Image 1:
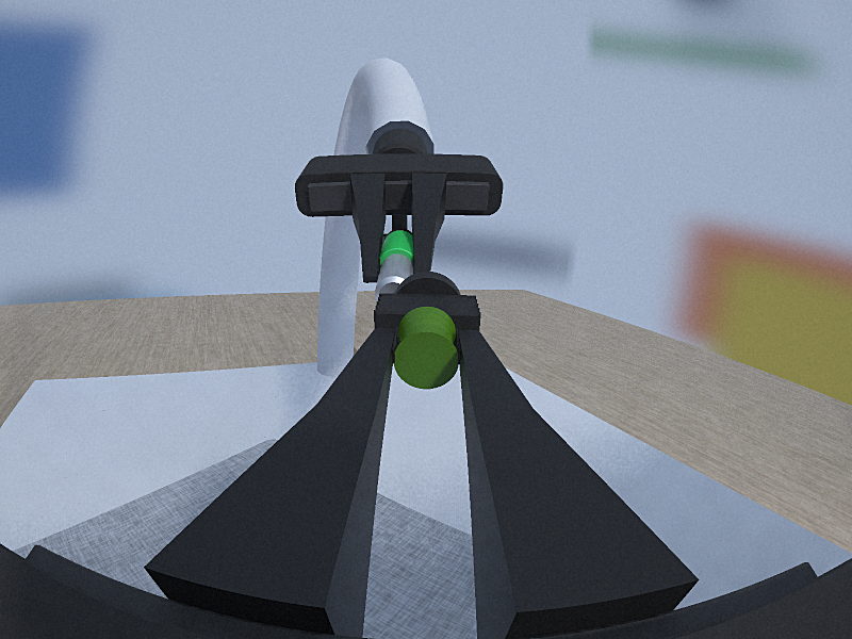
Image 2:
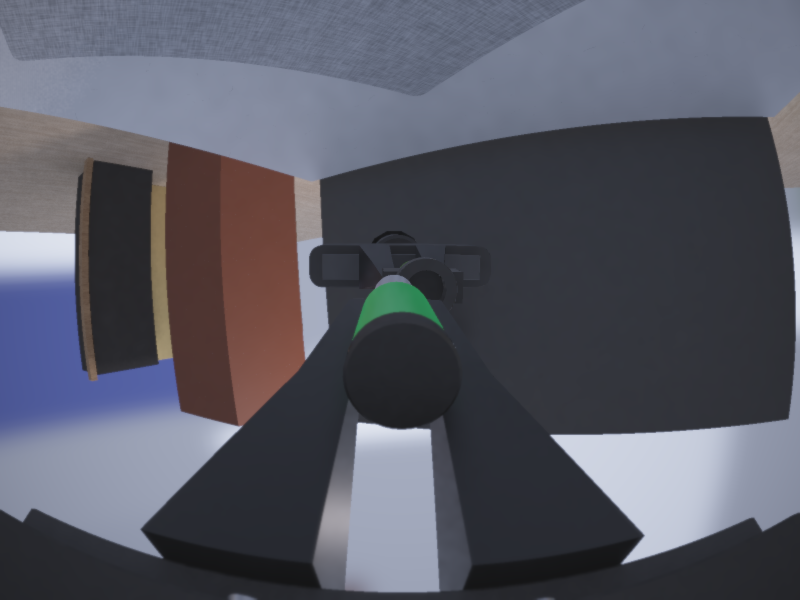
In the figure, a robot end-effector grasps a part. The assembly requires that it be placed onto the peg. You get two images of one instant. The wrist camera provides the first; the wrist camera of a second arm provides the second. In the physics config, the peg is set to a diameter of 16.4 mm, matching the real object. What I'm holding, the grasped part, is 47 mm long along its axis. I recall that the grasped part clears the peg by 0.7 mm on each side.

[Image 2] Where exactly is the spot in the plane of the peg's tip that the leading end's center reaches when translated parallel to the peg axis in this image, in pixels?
(428, 293)

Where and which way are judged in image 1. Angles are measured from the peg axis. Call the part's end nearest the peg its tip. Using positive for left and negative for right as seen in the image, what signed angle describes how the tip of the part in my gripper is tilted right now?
-2°

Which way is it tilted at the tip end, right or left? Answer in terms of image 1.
right

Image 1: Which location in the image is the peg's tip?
(393, 296)

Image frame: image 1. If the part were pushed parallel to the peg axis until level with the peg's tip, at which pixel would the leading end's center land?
(426, 297)

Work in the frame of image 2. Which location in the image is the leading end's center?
(426, 290)

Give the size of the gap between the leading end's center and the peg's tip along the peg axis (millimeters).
7.8

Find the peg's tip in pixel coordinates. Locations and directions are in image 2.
(394, 294)

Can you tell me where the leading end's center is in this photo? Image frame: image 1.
(427, 304)

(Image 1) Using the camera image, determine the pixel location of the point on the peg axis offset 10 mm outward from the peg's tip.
(392, 305)

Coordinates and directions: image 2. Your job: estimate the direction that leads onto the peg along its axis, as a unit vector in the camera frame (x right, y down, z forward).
[0.03, 0.17, -0.98]

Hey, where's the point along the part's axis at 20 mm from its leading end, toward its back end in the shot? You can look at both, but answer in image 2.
(420, 284)

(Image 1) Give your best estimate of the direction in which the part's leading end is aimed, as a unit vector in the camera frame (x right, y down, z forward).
[0.01, -0.40, 0.92]
